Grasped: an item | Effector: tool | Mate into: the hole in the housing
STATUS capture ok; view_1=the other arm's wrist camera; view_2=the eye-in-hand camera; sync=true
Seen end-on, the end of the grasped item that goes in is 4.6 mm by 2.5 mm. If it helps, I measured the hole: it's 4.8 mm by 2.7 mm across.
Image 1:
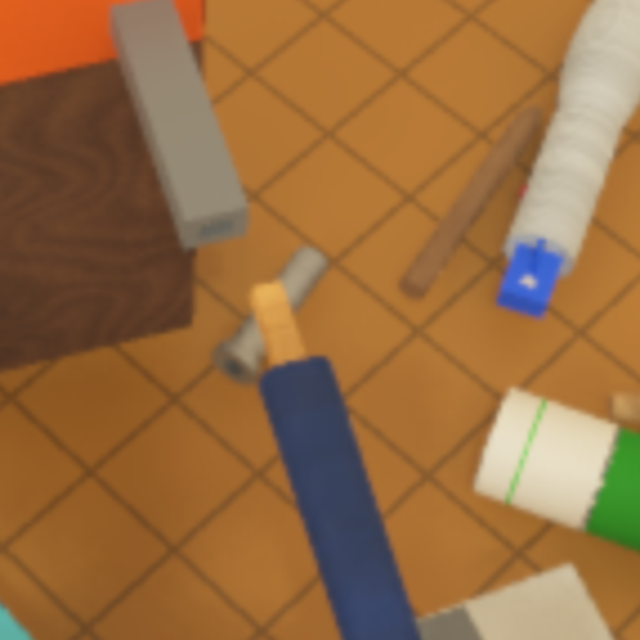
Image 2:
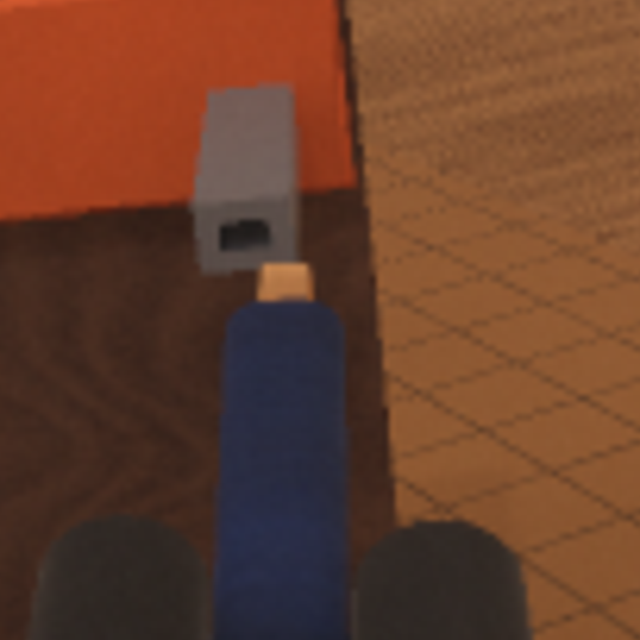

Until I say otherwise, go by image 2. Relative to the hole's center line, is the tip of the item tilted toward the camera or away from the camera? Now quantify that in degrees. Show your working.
Tip at (285, 276)
50 mm back along its center line: (281, 617)
If it were straight, that would be at (279, 553)
The difference has a component of 66.2 px away from the camera
At about 13.91 px/mm, that's 66.2 / 13.91 = 4.8 mm
Its rear end leans asin(4.8 / 50) = 6° that way, so its tip points toward the camera
=> toward, 6°
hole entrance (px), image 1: (216, 228)
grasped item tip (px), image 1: (266, 288)
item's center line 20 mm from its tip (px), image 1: (312, 428)
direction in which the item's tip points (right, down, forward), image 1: [-0.26, -0.87, 0.42]
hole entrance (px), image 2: (244, 235)
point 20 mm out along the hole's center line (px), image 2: (238, 318)
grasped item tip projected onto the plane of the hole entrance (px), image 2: (286, 235)
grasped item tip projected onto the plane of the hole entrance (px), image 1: (242, 223)
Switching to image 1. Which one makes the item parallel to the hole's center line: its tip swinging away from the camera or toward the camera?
away
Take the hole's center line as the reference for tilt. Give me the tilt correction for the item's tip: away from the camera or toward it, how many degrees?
Away from the camera, 5°
